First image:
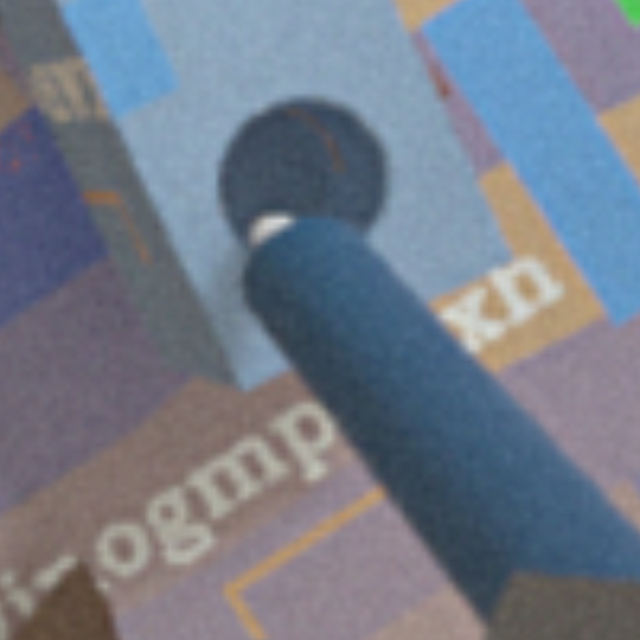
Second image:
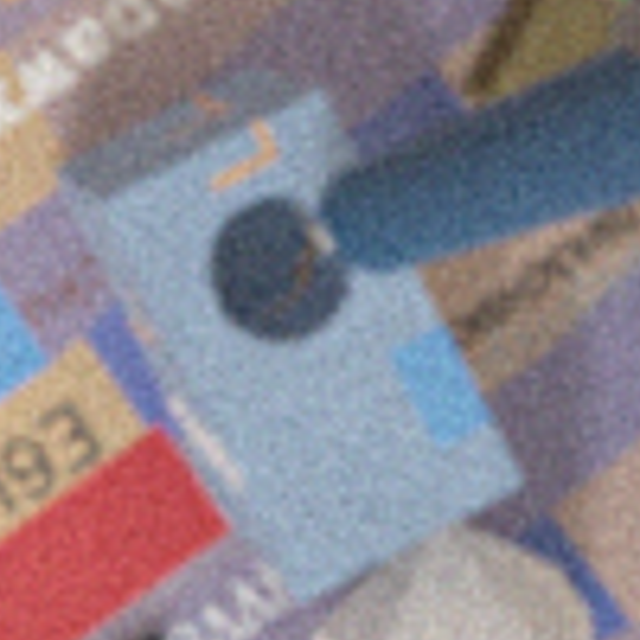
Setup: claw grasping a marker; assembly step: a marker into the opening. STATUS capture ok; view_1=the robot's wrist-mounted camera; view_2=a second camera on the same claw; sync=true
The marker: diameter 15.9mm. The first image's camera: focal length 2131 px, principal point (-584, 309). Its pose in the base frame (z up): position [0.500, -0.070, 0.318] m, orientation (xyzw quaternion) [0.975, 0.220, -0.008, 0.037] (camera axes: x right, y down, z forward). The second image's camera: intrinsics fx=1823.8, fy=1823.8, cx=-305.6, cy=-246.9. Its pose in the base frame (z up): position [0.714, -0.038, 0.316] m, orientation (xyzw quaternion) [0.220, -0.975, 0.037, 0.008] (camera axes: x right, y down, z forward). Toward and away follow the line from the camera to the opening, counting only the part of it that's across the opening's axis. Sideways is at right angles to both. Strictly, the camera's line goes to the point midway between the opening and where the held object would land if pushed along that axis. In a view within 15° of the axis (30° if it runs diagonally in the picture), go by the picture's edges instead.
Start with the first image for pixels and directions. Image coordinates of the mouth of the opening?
(304, 184)
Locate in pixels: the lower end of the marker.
(259, 219)
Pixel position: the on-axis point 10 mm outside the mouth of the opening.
(334, 184)
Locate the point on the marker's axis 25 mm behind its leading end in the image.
(319, 291)
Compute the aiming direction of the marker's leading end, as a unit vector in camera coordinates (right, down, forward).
[0.07, -0.39, 0.92]
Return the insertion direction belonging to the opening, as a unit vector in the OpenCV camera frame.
[0.03, -0.07, 1.00]
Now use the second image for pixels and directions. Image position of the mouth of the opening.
(281, 268)
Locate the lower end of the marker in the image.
(318, 238)
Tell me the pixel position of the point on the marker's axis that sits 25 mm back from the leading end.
(387, 212)
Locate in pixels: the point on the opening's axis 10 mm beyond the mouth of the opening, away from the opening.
(305, 283)
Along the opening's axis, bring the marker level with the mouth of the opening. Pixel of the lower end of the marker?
(317, 237)
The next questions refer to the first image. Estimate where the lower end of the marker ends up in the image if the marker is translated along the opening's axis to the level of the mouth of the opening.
(258, 219)
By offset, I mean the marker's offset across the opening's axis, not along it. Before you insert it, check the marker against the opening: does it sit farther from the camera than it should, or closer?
Closer
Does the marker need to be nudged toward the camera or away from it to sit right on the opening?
Away from it
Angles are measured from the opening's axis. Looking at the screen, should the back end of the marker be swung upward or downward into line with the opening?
upward
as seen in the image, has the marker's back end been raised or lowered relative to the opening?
it's been lowered.
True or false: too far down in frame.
True
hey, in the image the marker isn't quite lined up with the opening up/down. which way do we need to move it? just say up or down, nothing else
up
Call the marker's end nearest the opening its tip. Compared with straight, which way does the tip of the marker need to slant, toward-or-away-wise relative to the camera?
Toward the camera
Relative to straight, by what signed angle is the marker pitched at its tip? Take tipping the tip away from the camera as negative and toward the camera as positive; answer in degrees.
-2°
